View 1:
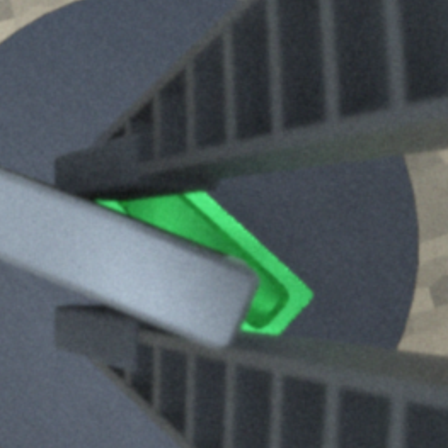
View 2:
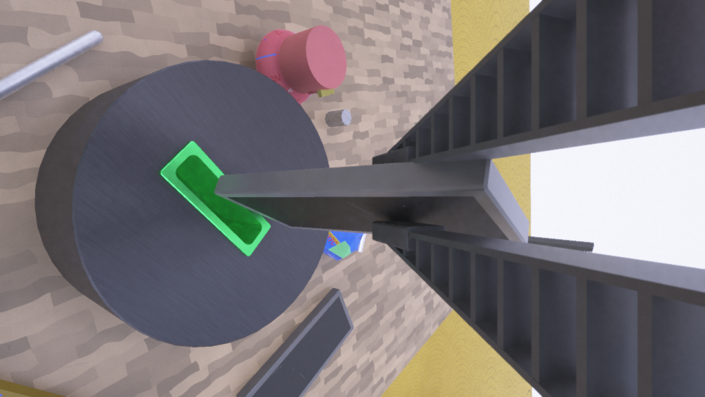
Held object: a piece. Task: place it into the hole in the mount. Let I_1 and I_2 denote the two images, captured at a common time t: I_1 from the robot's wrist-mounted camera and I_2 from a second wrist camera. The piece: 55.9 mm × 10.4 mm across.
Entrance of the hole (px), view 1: [200, 244]
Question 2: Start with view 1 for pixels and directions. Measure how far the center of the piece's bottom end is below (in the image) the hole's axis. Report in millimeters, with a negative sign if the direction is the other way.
0
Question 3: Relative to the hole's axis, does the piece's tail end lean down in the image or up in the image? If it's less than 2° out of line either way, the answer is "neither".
Down
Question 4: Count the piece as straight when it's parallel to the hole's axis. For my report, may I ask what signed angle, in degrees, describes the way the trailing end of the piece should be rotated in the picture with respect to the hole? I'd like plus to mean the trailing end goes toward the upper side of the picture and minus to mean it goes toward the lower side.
+3°
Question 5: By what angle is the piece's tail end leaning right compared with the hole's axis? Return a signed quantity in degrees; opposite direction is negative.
-1
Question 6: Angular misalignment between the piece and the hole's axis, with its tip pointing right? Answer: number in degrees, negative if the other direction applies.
1
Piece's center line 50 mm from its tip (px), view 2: [326, 205]
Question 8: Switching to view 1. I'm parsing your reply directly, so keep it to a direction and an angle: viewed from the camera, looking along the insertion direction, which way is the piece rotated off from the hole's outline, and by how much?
counterclockwise 20°
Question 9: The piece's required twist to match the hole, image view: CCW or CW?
CW
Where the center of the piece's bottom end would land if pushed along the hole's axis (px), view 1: [150, 243]
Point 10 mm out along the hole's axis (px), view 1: [199, 242]
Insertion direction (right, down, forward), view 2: [-0.78, -0.04, 0.62]
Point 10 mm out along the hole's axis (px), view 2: [234, 204]
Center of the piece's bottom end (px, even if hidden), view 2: [258, 204]
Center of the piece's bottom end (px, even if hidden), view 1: [147, 241]
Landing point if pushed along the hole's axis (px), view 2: [246, 203]
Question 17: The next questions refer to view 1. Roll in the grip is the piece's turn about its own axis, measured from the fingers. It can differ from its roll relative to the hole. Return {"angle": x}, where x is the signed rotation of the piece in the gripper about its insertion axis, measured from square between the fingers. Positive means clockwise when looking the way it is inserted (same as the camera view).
{"angle": 22}
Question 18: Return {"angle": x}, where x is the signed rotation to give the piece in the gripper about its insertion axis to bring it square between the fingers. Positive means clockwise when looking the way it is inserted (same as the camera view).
{"angle": -22}
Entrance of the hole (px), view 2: [223, 203]
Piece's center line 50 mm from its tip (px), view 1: [122, 238]
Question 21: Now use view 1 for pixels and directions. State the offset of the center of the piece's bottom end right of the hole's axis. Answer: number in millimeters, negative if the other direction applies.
-14
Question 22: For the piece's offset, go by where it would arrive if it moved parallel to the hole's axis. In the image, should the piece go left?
No
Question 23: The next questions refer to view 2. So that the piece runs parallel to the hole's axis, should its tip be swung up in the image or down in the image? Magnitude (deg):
Up, 3°
